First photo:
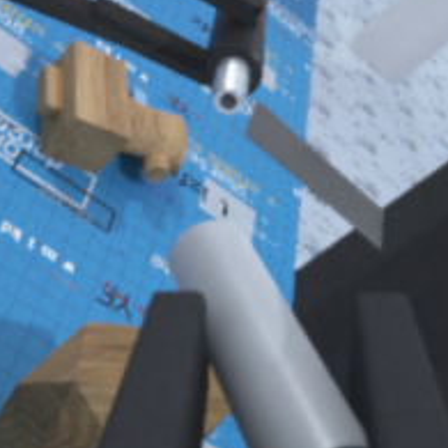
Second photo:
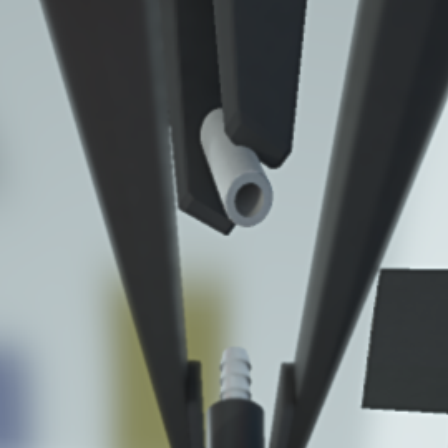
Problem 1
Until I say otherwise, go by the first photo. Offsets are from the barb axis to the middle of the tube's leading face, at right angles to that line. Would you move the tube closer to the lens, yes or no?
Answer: Yes
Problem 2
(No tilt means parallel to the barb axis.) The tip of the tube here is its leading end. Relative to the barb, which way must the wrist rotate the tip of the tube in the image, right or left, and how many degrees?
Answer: Right, 22.5 degrees
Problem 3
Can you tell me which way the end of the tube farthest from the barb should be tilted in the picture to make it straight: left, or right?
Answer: Left
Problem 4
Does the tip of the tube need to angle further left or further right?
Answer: Further right
